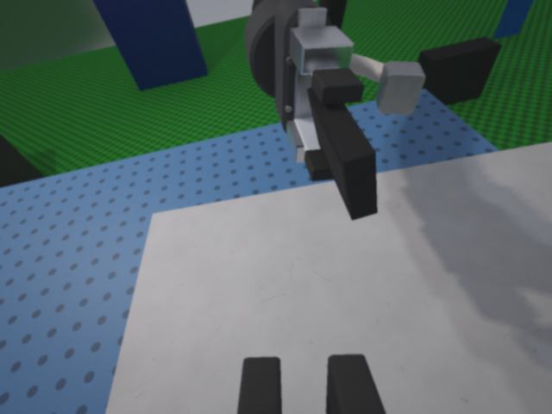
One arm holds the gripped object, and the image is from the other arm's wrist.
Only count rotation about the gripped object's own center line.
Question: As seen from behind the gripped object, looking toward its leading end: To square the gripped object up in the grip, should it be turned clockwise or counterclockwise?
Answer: Counterclockwise
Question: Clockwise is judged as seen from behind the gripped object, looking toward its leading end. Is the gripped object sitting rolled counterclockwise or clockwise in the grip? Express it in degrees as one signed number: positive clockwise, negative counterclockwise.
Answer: 17
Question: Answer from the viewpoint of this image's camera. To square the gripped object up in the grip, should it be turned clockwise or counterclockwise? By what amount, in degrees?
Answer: Clockwise, 17°
